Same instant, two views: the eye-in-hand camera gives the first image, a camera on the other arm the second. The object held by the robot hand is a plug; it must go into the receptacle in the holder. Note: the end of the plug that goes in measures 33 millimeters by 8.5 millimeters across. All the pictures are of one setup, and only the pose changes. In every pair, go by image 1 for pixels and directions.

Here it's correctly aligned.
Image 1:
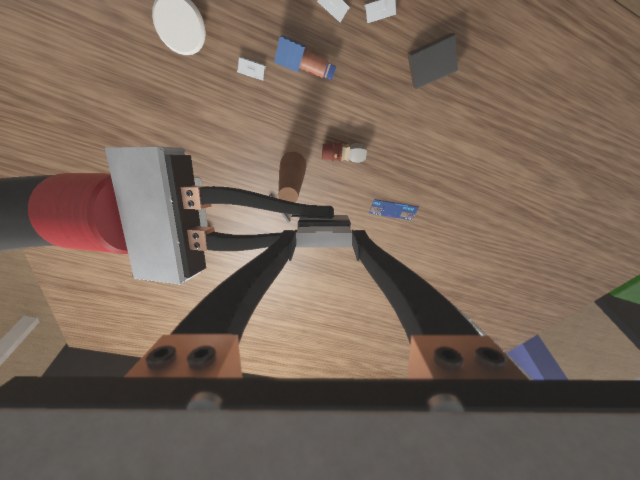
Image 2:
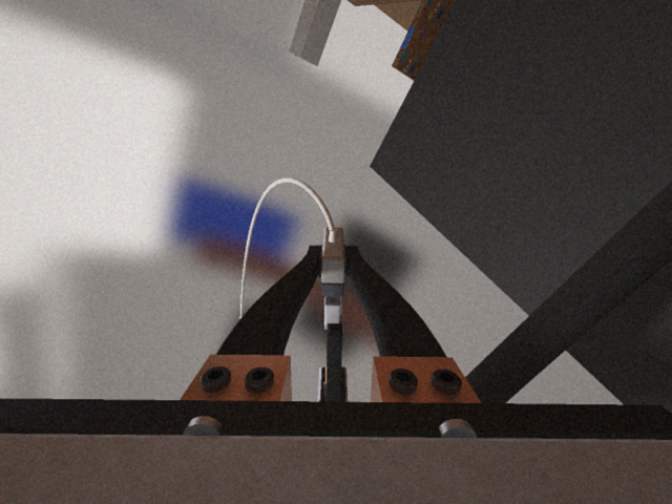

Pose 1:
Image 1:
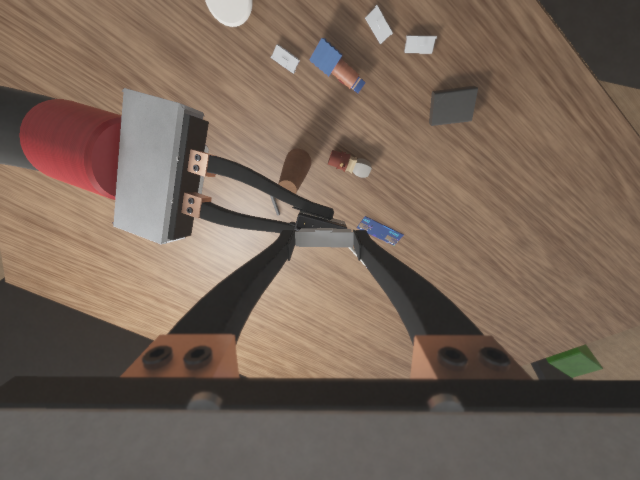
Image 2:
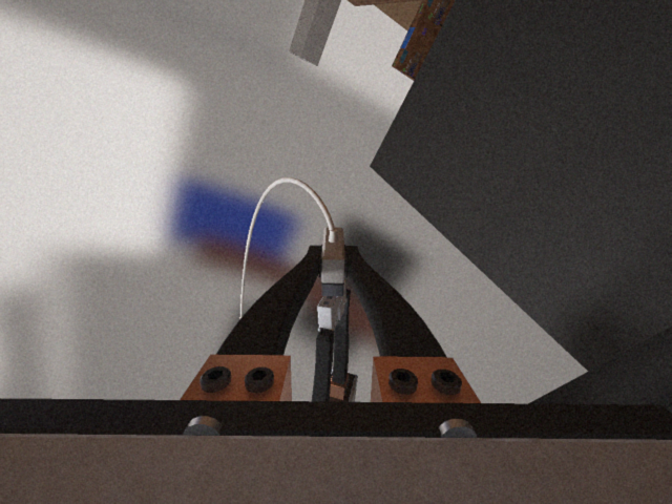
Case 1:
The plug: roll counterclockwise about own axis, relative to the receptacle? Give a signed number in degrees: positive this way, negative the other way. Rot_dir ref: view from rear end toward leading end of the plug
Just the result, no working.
16

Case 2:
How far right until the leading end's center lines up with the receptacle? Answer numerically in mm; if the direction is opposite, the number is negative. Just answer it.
-3

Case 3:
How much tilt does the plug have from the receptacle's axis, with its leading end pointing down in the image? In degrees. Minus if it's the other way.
5

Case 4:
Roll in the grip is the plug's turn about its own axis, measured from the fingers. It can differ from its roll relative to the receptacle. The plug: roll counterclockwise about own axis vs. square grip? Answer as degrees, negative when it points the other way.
0

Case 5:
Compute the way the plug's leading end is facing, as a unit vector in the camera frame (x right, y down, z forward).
[0.08, -0.18, 0.98]

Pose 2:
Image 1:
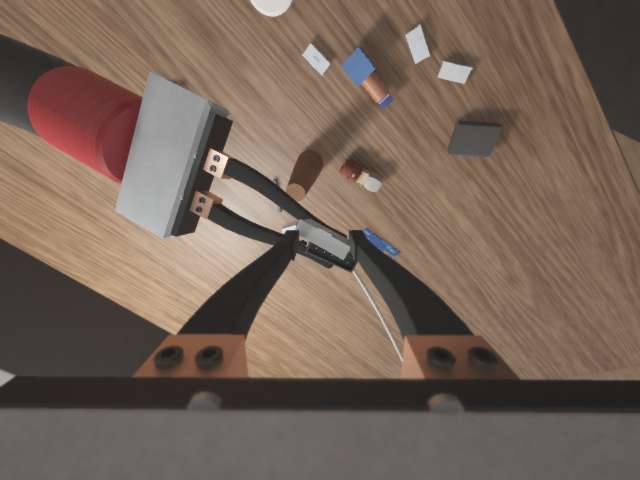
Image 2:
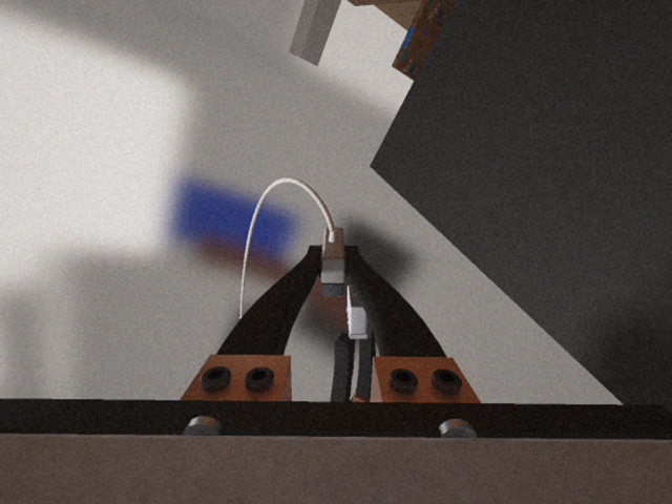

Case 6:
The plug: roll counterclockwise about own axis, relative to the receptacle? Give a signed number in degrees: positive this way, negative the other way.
0

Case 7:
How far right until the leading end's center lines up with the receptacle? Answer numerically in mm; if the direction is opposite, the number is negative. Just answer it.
2

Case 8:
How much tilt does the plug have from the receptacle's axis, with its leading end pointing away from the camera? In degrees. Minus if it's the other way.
9

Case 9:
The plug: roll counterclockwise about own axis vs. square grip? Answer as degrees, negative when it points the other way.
-27

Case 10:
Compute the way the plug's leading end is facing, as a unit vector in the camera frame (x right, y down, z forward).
[0.27, -0.15, 0.95]

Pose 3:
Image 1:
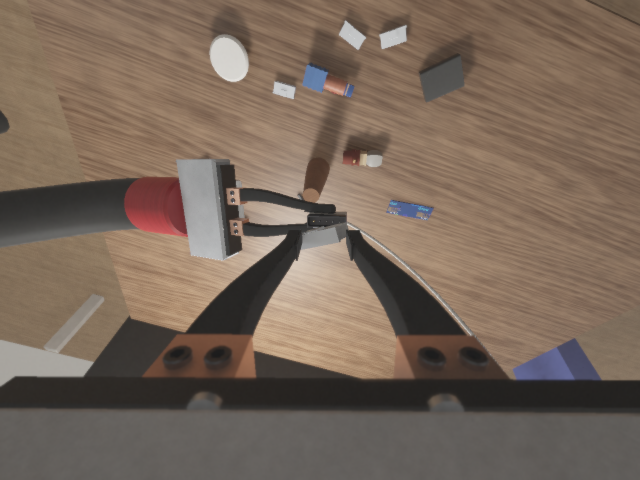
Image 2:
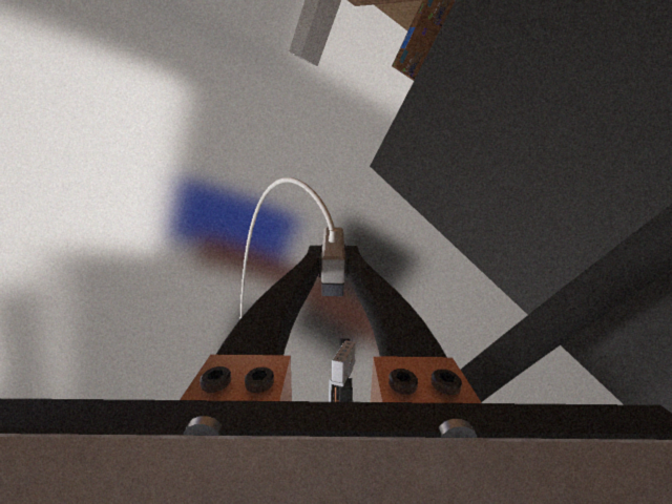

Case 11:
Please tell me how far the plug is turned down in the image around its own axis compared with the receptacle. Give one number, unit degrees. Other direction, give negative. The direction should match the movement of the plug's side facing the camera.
-19

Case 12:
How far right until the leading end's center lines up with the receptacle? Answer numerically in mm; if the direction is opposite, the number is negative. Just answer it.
-9

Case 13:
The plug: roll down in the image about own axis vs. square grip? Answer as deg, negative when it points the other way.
-19

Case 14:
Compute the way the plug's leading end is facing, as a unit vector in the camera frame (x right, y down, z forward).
[0.51, -0.26, 0.82]
